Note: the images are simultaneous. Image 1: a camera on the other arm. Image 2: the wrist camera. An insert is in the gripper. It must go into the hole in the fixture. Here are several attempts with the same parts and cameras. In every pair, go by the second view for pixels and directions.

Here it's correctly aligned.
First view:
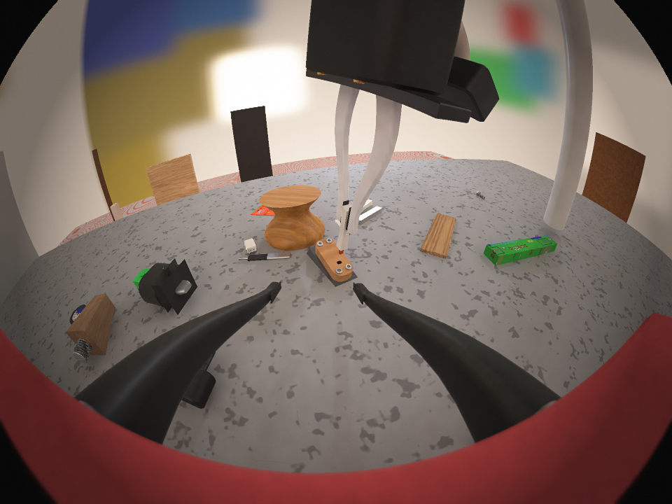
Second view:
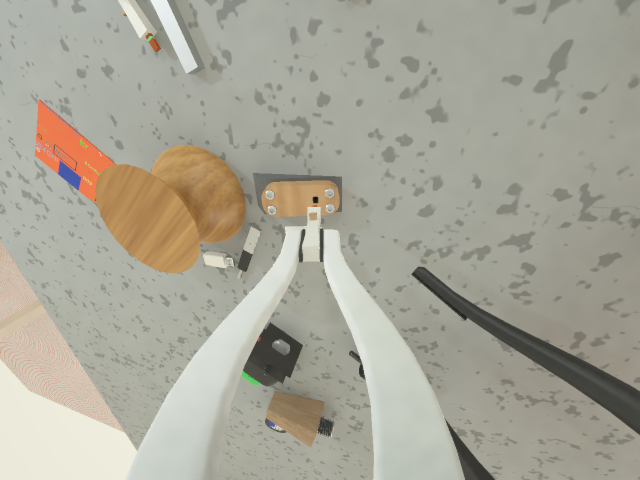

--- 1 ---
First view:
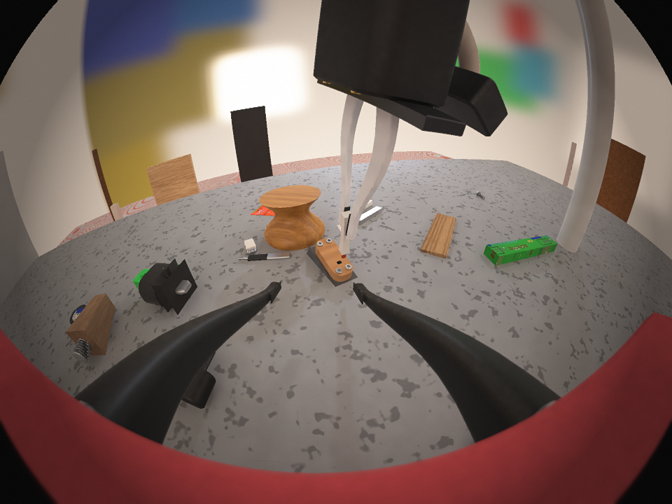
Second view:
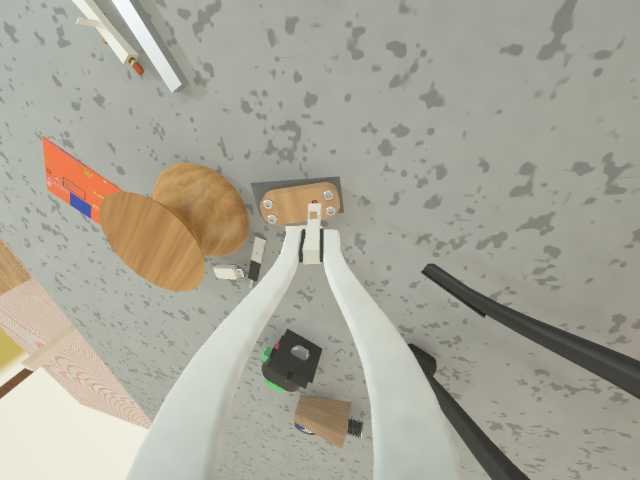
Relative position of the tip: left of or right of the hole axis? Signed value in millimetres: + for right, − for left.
0

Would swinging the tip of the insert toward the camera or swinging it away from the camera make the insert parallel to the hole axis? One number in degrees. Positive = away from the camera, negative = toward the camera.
+4.2

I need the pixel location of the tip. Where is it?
(315, 203)

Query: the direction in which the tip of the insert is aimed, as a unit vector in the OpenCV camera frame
[0.02, -0.57, 0.82]

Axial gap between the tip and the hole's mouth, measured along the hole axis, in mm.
7 mm
